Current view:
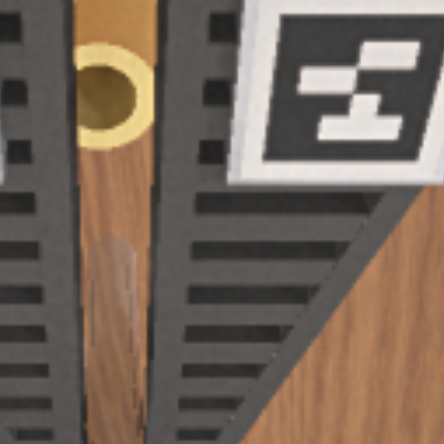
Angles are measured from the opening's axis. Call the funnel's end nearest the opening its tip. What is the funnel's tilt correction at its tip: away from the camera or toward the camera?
The tip needs 8.7° away from the camera.
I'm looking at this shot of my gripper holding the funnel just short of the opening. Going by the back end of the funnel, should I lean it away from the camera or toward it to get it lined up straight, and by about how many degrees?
Toward the camera, 8.7°
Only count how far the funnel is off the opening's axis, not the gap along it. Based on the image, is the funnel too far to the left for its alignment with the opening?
No
